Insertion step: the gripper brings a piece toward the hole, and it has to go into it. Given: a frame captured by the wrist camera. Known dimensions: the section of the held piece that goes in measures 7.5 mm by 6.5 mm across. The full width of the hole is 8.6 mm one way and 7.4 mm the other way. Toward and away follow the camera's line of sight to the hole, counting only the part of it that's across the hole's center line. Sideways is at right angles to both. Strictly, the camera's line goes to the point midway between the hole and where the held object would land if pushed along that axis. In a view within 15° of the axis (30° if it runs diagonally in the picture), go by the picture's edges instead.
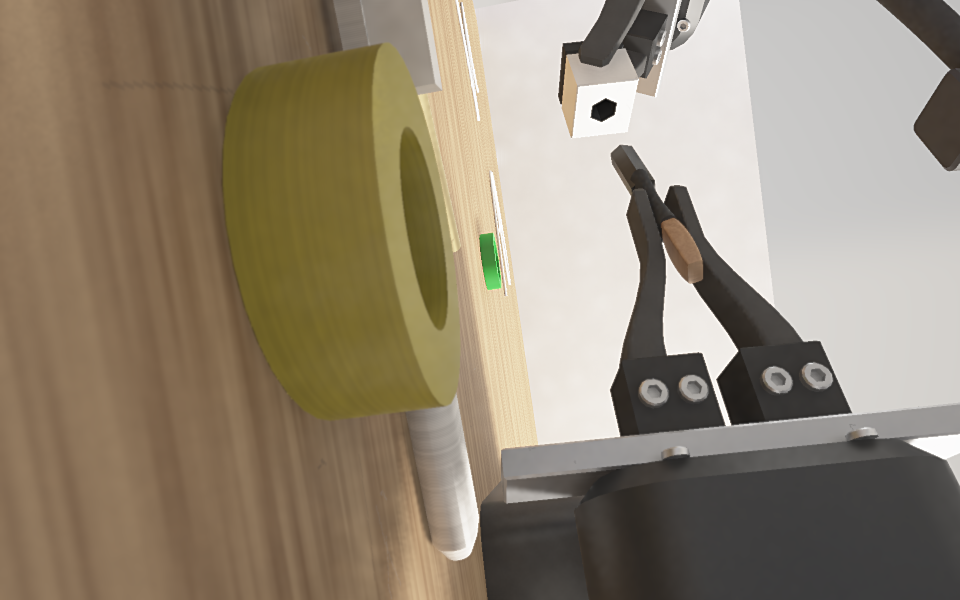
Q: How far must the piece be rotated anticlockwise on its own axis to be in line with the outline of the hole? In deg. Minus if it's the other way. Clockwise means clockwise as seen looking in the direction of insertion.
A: -14
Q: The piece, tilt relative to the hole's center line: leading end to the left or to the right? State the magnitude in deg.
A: 7° left
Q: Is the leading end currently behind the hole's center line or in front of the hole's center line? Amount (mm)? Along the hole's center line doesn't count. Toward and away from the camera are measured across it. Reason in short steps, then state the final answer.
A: Leading end at (621, 154), hole at (603, 110)
Gap along the axis ≈ 18.5 mm
Pushed straight in, it lands at (606, 114)
Its miss has a component of 4.4 px away from the viewer
Scale that way ≈ 2.51 px/mm
Offset = 4.4 / 2.51 = 1.8 mm
Final answer: 1.8 mm behind
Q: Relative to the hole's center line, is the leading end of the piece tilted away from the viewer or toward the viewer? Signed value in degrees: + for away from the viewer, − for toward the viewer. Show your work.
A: Leading end at (621, 154)
50 mm back along its center line: (694, 270)
If it were straight, that would be at (674, 293)
The difference has a component of 12.8 px toward the viewer
At about 2.21 px/mm, that's 12.8 / 2.21 = 5.8 mm
Its tail end leans asin(5.8 / 50) = 7° that way, so its leading end points away from the viewer
Final answer: +7
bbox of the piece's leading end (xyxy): [610, 143, 632, 164]
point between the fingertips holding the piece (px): (653, 195)
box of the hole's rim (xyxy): [591, 99, 616, 121]
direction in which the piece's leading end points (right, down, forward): [-0.16, -0.71, 0.68]
